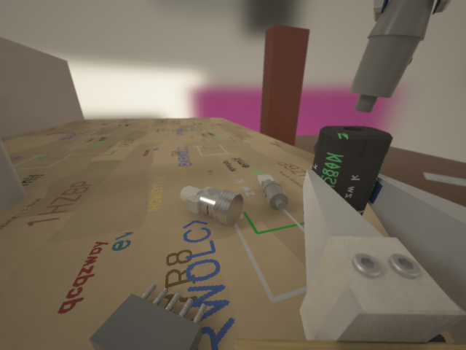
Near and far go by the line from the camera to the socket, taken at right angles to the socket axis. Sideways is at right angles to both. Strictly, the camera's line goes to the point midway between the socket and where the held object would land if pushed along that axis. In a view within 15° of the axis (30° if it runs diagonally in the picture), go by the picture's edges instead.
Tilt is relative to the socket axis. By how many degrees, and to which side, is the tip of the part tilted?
7° to the left

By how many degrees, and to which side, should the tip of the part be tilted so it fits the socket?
7° to the right

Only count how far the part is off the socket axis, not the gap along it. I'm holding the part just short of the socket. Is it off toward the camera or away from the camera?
It's off away from the camera.

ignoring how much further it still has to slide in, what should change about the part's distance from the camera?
make it closer

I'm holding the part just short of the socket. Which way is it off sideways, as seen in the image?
Right.
